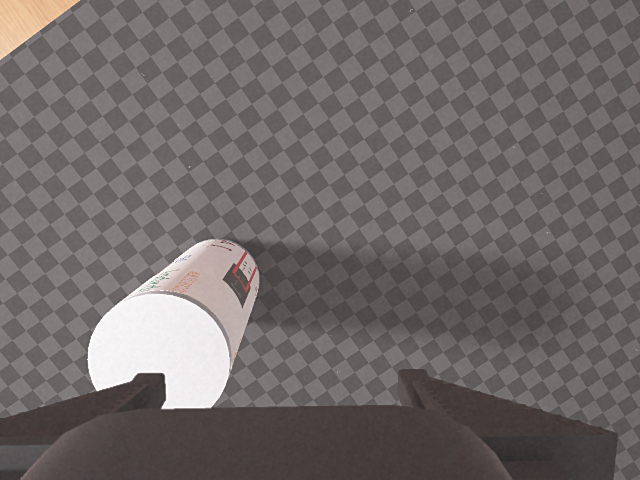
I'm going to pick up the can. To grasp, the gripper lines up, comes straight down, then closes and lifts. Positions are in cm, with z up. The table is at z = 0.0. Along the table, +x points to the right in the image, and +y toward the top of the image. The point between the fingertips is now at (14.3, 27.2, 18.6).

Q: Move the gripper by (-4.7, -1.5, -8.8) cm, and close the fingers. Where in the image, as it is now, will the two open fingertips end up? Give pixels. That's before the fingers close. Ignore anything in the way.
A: (114, 332) and (256, 330)

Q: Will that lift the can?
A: Yes

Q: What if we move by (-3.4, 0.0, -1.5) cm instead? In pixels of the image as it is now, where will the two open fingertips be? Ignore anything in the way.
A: (66, 365) and (277, 362)

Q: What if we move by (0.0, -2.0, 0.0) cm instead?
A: (169, 454) and (395, 450)

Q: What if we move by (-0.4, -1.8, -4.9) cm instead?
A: (193, 374) and (361, 372)
